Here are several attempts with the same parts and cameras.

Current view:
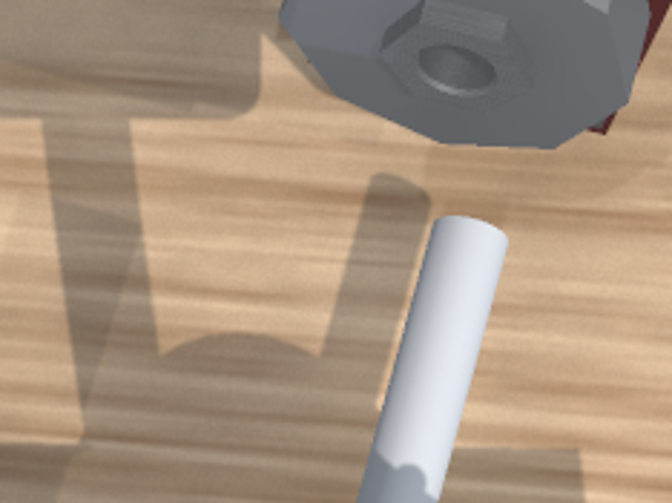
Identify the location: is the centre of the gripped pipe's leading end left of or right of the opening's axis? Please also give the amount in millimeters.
9 mm right
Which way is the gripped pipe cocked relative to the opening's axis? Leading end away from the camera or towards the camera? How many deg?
1 deg away

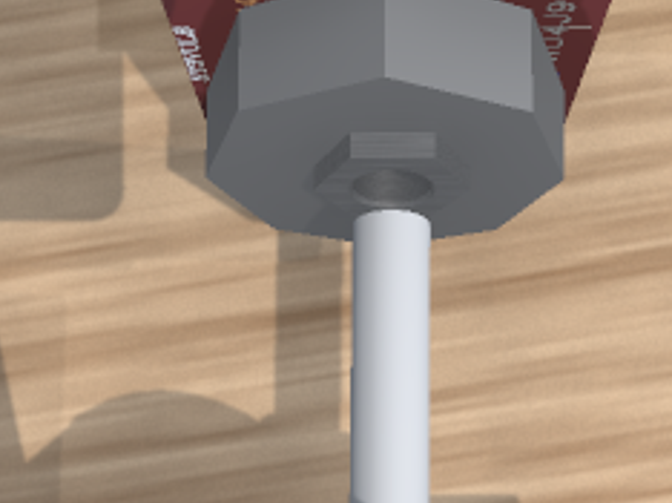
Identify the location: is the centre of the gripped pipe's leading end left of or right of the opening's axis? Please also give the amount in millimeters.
0 mm
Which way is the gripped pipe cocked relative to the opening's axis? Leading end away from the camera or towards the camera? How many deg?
0 deg

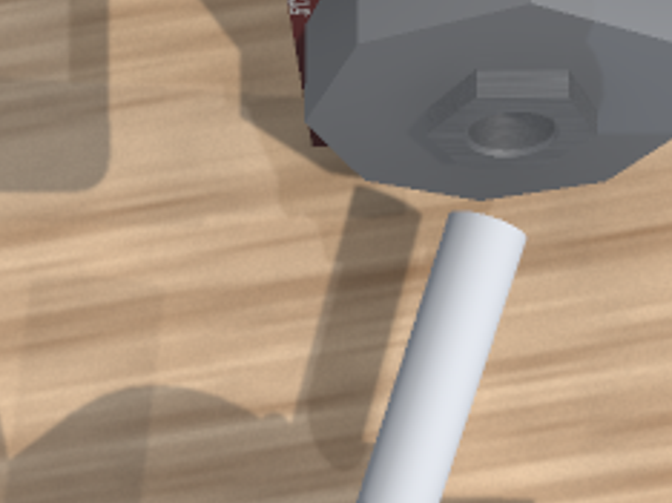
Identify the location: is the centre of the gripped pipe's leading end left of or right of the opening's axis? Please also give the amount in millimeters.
3 mm left
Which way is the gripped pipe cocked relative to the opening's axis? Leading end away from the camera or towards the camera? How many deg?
5 deg towards

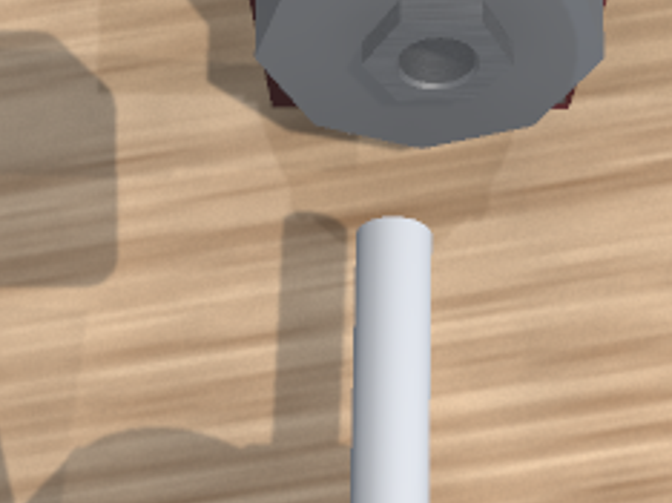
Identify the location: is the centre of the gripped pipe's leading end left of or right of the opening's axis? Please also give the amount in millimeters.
7 mm left
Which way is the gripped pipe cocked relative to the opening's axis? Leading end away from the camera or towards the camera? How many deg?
3 deg away

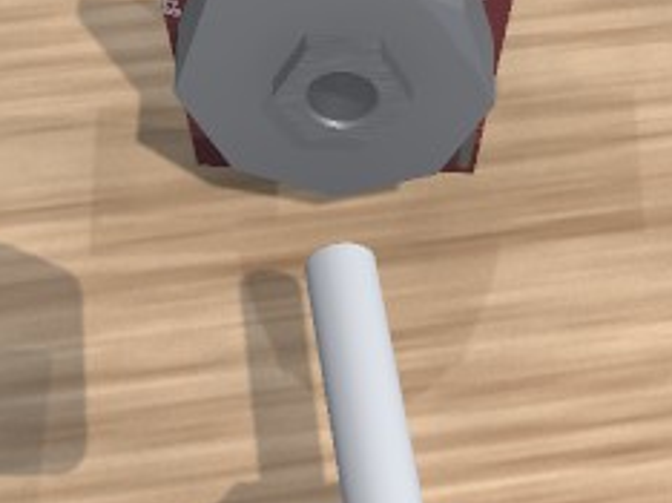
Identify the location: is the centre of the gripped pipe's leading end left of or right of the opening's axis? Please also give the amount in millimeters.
0 mm
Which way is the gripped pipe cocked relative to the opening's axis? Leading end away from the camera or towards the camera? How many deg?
5 deg away

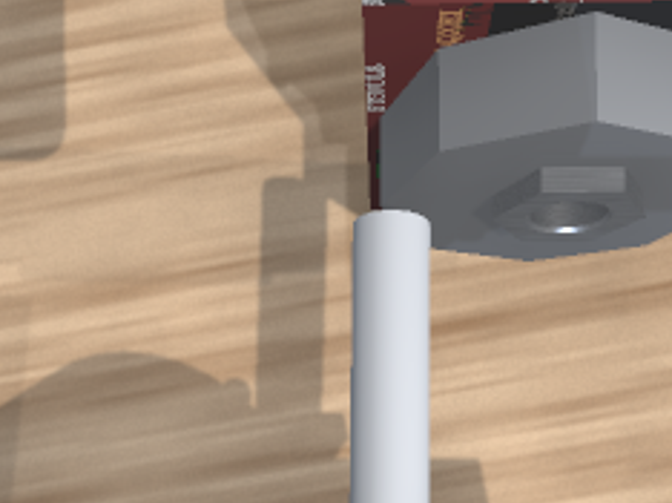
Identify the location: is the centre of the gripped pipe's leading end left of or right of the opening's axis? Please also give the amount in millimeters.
28 mm left
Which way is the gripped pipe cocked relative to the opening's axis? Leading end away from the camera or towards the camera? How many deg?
3 deg away
